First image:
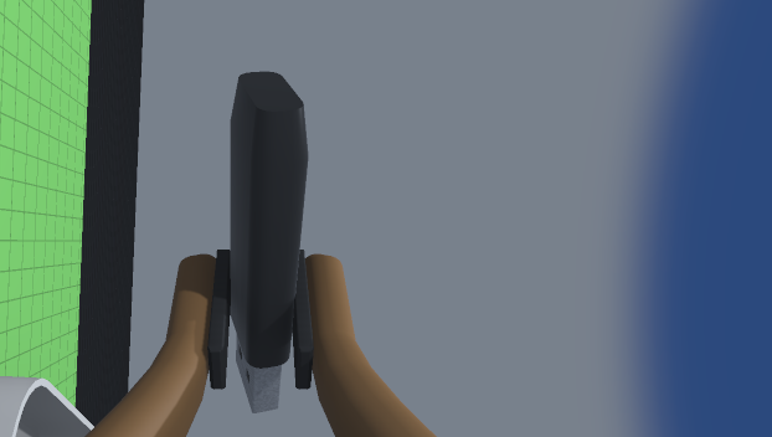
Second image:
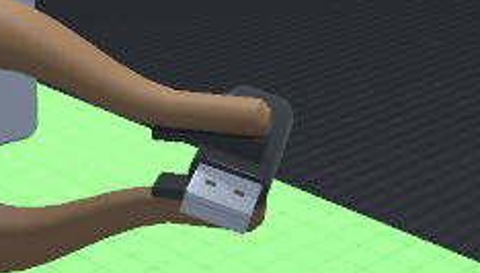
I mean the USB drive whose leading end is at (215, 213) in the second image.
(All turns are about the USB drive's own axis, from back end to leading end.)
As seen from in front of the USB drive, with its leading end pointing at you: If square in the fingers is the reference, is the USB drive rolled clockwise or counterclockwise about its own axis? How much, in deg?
15.1 degrees clockwise
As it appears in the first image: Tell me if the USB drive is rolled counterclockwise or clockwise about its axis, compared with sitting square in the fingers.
counterclockwise
